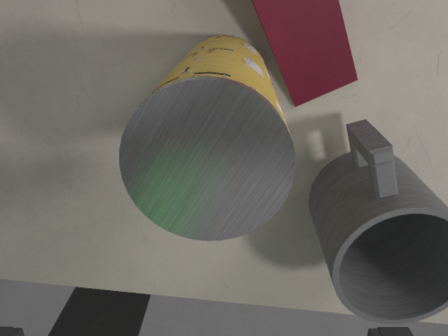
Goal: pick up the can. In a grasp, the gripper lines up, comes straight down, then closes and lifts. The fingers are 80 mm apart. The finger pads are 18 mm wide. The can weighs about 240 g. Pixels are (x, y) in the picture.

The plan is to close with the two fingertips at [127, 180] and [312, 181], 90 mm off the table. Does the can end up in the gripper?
No
